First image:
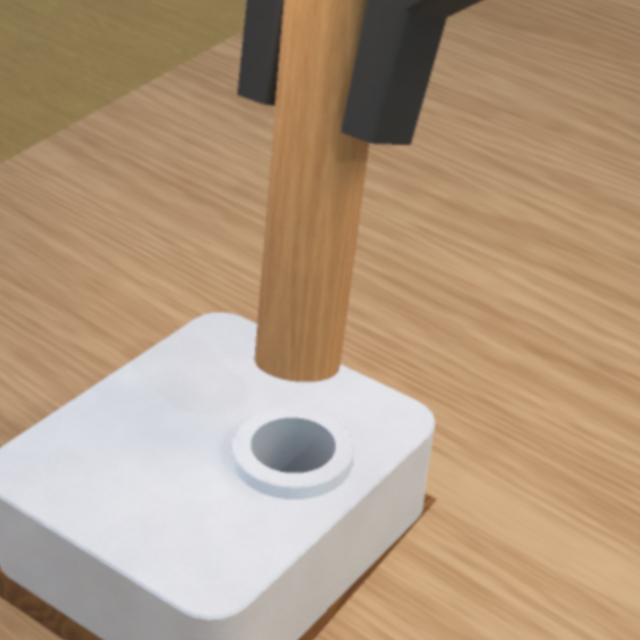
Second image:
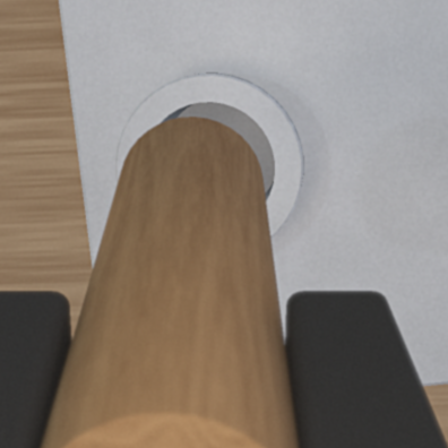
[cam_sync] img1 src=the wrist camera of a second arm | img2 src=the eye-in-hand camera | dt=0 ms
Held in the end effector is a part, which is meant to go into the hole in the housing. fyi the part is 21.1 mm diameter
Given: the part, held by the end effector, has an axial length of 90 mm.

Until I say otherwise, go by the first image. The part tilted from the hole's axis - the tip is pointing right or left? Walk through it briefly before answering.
Tip at [297, 362]
50 mm back along its center line: [319, 155]
If it were straight, that would be at [303, 171]
The difference has a component of 15.8 px right
At about 4.64 px/mm, that's 15.8 / 4.64 = 3.4 mm
Its back end leans asin(3.4 / 50) = 4° that way, so its tip points left
Answer: left
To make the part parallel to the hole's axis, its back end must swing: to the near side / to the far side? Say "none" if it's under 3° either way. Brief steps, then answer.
If it were straight, the part would be seen about 54° from end-on
It's seen about 65° from end-on
Its back end leans 65 - 54 = 11° to the far side, so its tip points to the near side
Answer: near side
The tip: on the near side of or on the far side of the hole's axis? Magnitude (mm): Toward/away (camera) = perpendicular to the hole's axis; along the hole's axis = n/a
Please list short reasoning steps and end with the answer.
Tip at [297, 362], hole at [293, 444]
Gap along the axis ≈ 26.2 mm
Pushed straight in, it lands at [294, 444]
Its miss has a component of 0.2 px to the far side
Scale that way ≈ 2.51 px/mm
Offset = 0.2 / 2.51 = 0.1 mm
Answer: 0.1 mm to the far side
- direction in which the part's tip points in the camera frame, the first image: [-0.12, 0.83, 0.55]
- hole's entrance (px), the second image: [208, 168]
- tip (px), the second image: [191, 186]
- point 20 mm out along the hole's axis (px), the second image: [196, 180]
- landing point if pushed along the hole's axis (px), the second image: [207, 170]
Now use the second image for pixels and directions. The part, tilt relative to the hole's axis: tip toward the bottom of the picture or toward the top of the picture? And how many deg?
11° up
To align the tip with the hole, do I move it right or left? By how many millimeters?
0.2 mm right
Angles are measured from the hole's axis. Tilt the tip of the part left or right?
Right
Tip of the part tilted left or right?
Left
